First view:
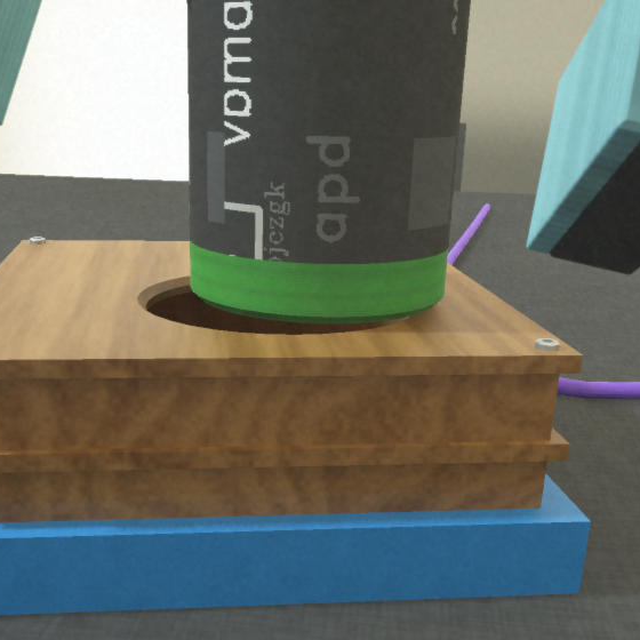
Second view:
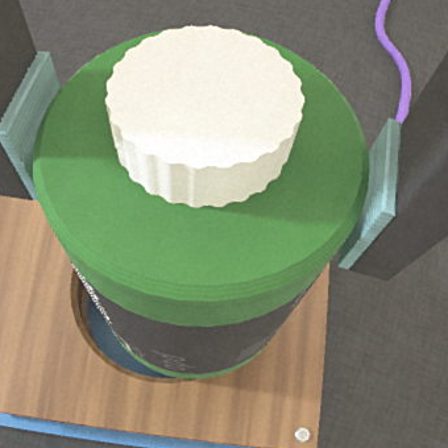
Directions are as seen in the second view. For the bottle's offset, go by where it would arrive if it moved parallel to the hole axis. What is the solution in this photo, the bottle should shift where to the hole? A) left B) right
A
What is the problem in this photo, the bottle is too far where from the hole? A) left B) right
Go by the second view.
B
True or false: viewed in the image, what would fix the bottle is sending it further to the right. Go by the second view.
False
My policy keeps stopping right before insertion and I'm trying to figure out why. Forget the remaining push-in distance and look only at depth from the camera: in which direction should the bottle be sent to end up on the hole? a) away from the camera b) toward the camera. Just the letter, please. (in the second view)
a
